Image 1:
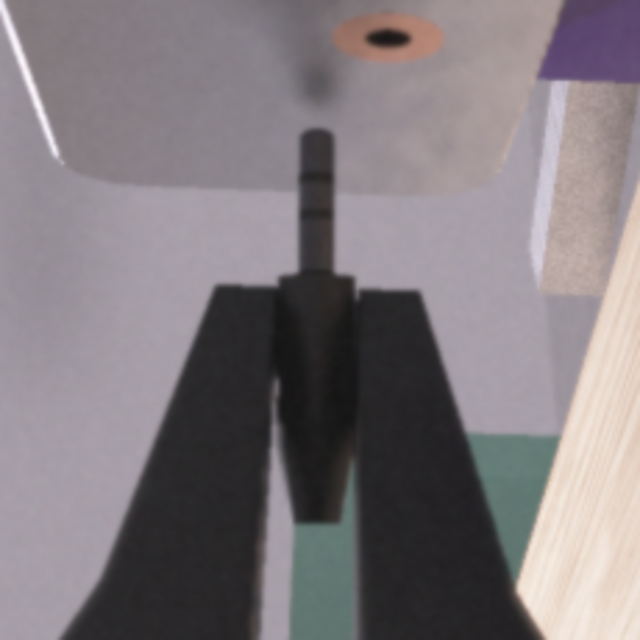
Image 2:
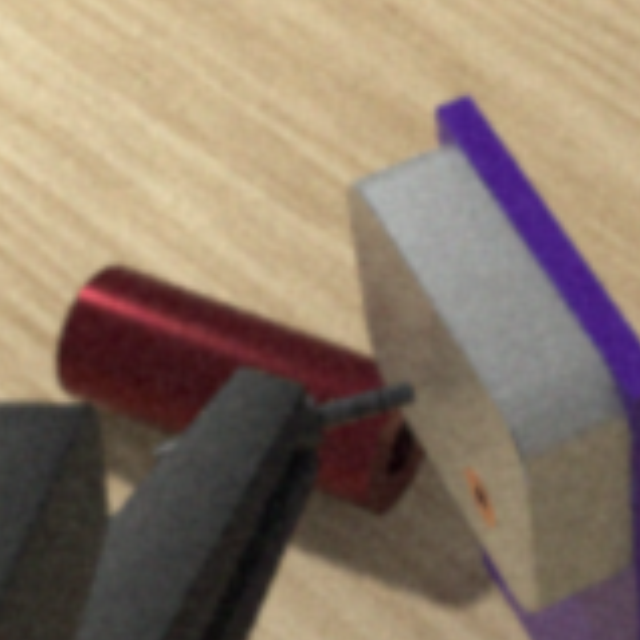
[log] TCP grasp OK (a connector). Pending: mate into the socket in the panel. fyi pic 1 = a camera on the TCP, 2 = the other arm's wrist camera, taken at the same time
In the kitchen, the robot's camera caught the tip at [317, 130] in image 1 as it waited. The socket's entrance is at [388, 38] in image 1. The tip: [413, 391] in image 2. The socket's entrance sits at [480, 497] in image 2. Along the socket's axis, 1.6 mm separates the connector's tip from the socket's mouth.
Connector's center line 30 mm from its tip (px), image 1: [315, 448]
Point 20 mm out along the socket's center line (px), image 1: [384, 262]
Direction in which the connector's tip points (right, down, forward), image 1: [0.00, -0.99, 0.13]
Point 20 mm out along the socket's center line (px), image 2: [350, 556]
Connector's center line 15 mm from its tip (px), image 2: [310, 420]
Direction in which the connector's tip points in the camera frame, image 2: [0.94, -0.27, 0.19]
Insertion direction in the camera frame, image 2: [0.87, -0.39, 0.32]
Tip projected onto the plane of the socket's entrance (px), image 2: [423, 387]
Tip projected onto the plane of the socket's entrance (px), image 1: [317, 115]
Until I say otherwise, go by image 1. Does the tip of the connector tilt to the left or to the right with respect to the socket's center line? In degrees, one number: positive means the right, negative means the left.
-1.3
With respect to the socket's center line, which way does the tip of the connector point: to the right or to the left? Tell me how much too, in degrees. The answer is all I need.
Left, 1.3°
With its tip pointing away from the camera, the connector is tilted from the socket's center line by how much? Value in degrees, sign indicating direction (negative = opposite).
-10.5
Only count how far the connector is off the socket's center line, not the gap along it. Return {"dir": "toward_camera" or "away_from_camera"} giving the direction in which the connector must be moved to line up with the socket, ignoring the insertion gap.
{"dir": "toward_camera"}
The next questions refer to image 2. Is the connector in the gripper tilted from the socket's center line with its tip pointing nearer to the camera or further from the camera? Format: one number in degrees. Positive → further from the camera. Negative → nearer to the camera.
-7.3
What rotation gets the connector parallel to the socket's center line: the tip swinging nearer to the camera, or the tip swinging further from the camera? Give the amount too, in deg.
Further, 7.3°
